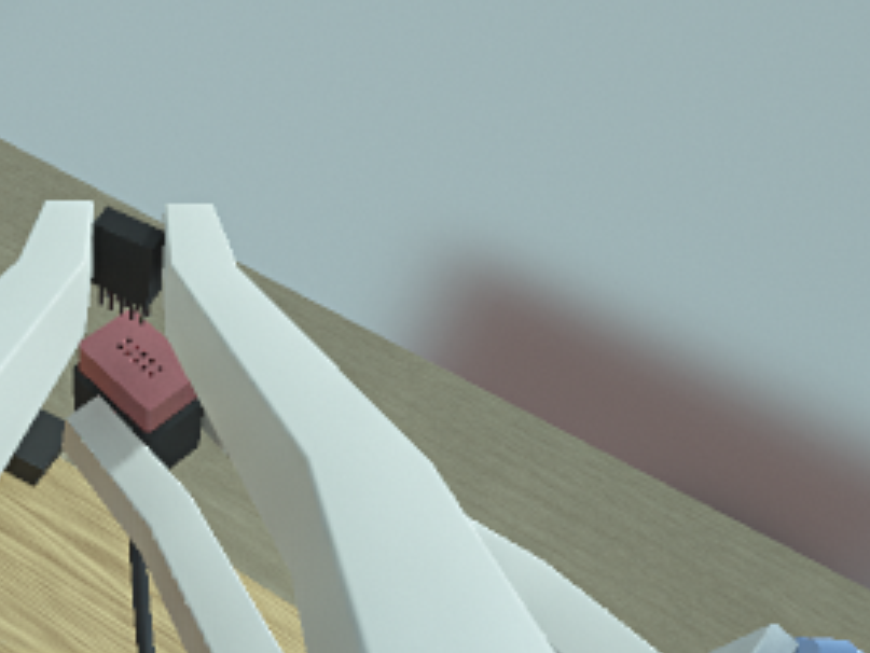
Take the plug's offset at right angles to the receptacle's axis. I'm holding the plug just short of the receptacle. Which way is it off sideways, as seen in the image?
Left.

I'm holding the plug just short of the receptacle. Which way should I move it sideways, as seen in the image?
Right.

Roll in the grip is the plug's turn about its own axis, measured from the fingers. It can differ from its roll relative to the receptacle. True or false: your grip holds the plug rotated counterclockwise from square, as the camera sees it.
False

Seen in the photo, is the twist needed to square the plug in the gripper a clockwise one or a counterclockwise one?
It's a counterclockwise twist.

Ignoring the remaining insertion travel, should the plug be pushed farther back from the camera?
No.

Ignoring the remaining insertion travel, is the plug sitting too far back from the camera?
Yes.

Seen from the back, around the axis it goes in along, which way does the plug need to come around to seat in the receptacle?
Clockwise

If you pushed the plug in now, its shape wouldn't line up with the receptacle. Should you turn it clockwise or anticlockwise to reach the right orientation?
Turn it clockwise.
